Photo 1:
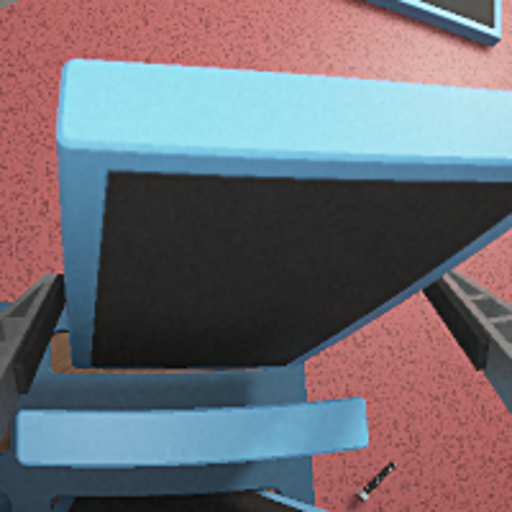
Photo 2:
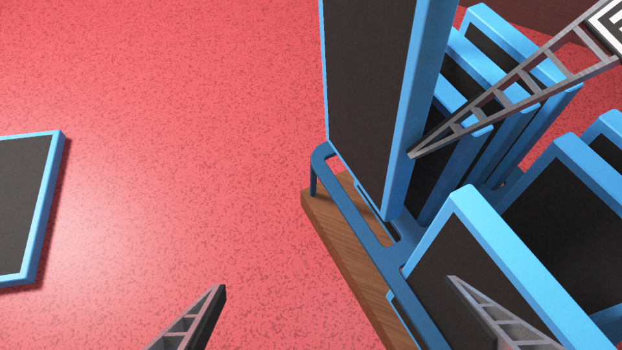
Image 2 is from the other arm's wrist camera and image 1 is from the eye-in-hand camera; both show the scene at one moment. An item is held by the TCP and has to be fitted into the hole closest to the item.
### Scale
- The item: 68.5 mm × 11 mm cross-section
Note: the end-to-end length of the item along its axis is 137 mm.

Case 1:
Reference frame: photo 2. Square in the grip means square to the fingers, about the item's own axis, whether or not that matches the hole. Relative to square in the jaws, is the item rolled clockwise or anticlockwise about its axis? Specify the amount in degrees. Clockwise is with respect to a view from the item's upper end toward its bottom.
1 deg anticlockwise
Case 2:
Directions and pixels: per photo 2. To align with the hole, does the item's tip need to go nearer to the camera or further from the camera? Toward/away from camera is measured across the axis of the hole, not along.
Nearer
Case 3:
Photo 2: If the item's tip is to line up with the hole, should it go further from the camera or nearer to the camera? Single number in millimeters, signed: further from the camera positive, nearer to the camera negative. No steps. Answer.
-6
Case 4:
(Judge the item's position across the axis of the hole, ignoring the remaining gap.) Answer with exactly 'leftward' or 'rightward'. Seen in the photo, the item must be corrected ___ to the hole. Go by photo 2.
rightward
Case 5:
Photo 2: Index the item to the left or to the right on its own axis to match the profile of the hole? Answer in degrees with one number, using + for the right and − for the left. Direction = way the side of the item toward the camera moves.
1
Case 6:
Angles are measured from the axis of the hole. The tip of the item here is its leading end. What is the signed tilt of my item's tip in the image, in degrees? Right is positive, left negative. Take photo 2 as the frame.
4°
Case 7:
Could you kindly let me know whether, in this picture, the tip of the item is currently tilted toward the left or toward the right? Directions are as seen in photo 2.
The tip is tilted toward the right.
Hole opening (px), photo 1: (161, 352)
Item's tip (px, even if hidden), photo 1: (187, 352)
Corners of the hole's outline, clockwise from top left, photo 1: (49, 331), (269, 328), (272, 368), (49, 372)
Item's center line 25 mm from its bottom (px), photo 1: (201, 335)
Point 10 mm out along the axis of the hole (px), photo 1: (163, 348)
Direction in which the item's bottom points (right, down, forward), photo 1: [-0.17, 0.53, 0.83]
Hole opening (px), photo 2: (361, 195)
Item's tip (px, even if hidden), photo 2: (360, 174)
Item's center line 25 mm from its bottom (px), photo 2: (362, 148)
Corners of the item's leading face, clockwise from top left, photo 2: (326, 138), (340, 132), (400, 214), (385, 222)
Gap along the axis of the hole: 14 mm
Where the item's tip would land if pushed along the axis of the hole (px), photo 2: (358, 186)
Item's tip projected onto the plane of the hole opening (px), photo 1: (182, 357)
